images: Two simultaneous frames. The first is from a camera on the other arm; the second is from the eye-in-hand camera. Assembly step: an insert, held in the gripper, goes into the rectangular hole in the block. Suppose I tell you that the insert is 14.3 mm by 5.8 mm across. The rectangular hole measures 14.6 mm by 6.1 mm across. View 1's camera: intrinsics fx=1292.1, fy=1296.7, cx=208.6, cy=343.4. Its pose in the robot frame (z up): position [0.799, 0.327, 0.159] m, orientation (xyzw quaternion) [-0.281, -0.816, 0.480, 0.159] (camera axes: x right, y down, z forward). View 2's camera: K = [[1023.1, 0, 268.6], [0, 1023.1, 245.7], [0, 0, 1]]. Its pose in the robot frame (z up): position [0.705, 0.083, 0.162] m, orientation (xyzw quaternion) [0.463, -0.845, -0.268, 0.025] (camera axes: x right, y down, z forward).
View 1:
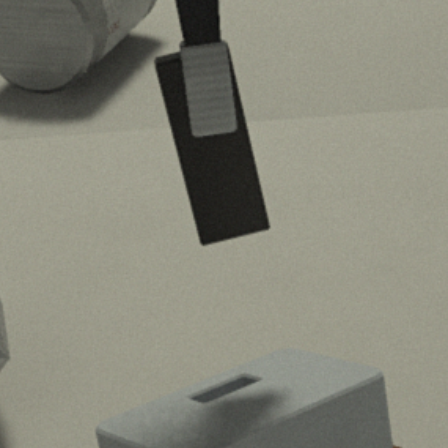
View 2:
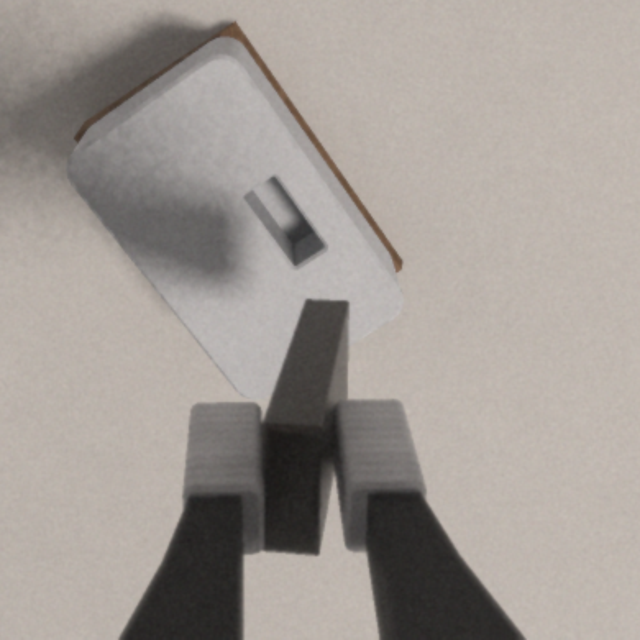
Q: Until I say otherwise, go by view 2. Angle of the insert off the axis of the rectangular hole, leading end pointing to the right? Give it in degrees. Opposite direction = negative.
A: 8
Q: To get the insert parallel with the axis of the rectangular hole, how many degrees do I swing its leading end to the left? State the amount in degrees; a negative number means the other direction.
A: 8
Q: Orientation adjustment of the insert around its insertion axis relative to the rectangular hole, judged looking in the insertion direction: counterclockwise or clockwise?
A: counterclockwise
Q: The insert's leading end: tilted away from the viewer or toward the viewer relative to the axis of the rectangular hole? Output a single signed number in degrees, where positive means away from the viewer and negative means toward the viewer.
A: 5
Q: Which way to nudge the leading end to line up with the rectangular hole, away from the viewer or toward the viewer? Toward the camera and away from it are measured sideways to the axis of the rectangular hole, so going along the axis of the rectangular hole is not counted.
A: toward
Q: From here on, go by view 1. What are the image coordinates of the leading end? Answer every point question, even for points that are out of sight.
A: [234, 233]
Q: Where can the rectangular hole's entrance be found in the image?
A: [224, 387]
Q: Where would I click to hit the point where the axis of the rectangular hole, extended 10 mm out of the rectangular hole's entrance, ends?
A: [216, 341]
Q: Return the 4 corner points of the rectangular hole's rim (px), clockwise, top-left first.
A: [187, 396], [243, 374], [261, 379], [205, 402]
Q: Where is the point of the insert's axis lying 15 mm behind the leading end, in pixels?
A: [217, 164]
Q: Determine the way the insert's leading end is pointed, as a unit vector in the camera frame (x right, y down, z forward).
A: [0.23, 0.87, 0.44]
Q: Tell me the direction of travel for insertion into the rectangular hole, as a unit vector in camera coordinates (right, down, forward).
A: [0.16, 0.94, 0.30]
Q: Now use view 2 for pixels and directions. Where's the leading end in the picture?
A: [326, 349]
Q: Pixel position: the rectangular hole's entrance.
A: [284, 222]
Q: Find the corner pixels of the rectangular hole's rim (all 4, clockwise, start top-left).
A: [242, 197], [274, 176], [326, 248], [294, 268]
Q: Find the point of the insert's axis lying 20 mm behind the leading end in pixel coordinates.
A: [310, 414]
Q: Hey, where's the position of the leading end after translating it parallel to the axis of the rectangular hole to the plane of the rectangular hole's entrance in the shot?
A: [316, 265]
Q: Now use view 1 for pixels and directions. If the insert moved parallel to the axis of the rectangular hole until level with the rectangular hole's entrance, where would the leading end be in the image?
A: [257, 373]
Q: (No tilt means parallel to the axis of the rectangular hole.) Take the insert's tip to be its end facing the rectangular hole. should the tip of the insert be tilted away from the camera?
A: no
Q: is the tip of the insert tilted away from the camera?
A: yes
